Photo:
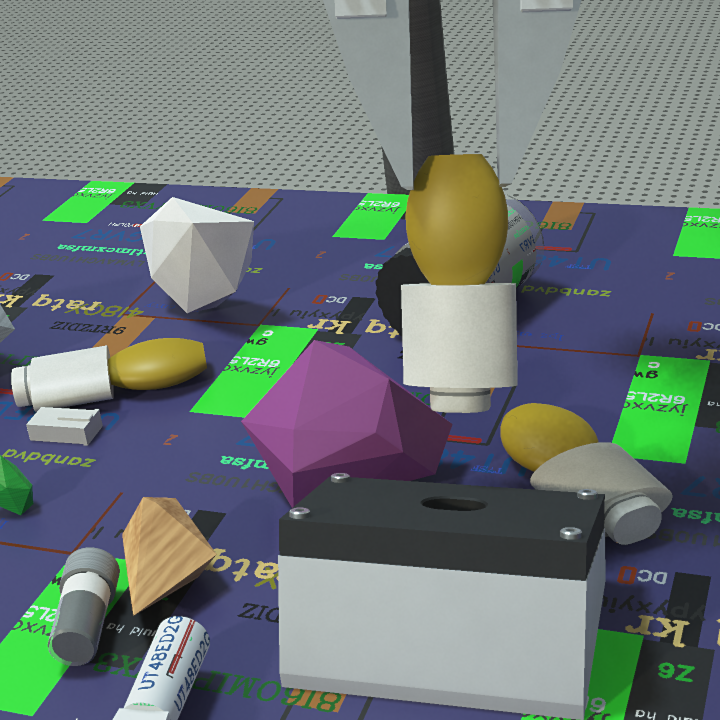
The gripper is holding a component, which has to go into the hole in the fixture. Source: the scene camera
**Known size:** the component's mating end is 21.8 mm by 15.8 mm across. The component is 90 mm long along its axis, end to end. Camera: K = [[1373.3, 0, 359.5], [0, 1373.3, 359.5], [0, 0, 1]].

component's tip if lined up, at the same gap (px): [454, 423]
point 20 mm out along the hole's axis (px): [454, 446]
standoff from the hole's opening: 28 mm
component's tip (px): [460, 409]
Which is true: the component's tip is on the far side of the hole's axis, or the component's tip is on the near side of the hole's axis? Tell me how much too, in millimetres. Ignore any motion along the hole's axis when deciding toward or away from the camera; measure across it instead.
25 mm to the far side
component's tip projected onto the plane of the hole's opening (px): [459, 485]
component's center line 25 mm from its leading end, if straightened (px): [461, 340]
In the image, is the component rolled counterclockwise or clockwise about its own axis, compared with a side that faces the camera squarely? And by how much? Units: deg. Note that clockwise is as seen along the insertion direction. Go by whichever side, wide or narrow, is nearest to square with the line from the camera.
16 degrees clockwise
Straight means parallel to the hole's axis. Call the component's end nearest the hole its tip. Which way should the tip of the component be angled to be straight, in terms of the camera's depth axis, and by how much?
Away from the camera, 3°
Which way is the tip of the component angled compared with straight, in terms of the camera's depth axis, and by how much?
Toward the camera, 3°
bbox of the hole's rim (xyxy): [422, 496, 485, 510]
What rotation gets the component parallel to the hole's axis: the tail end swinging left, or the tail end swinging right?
right
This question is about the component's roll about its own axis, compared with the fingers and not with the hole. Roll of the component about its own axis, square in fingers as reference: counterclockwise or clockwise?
clockwise
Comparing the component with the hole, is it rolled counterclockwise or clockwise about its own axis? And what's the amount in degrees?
4 degrees clockwise
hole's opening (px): [454, 503]
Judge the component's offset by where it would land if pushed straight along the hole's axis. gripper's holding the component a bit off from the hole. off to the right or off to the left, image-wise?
to the right
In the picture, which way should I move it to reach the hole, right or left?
left
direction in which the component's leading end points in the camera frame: [0.03, 0.99, 0.11]
